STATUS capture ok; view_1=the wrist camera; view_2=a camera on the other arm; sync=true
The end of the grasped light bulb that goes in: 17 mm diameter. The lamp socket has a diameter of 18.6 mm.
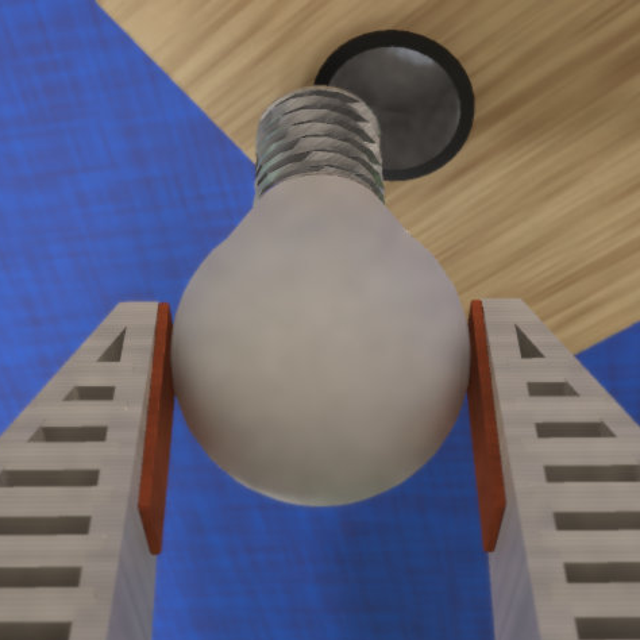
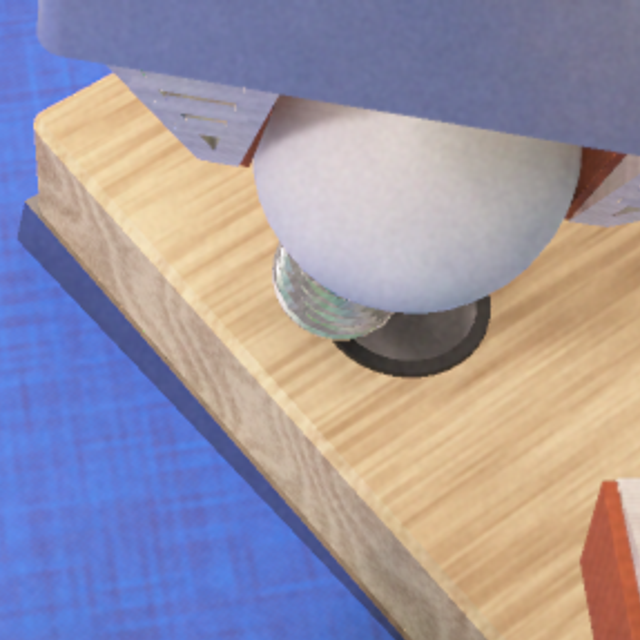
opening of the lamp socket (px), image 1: (391, 110)
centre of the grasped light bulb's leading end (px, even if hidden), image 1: (318, 130)
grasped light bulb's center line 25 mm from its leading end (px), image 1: (319, 272)
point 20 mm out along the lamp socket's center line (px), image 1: (379, 187)
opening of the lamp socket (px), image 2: (404, 299)
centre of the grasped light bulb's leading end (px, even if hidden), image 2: (334, 280)
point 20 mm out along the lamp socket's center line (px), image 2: (429, 202)
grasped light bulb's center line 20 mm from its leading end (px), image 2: (374, 216)
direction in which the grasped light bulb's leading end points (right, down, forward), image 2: [-0.15, 0.23, 0.96]
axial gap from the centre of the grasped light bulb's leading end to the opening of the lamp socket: 4.6 mm
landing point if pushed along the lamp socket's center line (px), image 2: (330, 301)
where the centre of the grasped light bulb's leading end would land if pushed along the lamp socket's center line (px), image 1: (322, 114)
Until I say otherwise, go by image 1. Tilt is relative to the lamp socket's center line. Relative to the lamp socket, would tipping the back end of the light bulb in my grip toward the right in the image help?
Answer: No
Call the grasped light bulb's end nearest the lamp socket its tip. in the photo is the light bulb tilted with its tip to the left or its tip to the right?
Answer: left
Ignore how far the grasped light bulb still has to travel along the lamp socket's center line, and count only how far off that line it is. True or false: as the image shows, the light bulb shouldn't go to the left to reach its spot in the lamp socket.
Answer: True
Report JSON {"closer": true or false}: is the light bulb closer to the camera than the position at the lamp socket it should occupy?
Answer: {"closer": false}
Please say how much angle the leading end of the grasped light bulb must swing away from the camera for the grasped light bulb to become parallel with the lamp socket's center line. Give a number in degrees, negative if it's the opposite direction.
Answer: +12
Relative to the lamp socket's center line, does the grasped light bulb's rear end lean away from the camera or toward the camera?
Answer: away
